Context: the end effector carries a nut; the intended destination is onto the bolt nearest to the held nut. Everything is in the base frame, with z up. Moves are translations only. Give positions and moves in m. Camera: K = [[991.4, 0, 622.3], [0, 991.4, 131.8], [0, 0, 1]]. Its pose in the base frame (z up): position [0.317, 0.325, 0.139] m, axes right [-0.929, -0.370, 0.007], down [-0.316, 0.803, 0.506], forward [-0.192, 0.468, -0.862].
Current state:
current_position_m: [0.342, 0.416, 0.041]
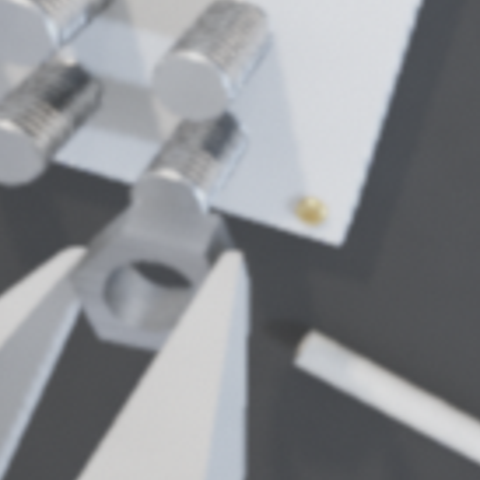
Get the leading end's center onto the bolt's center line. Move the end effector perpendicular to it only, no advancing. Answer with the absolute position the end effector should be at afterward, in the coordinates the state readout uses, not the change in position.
[0.346, 0.415, 0.041]
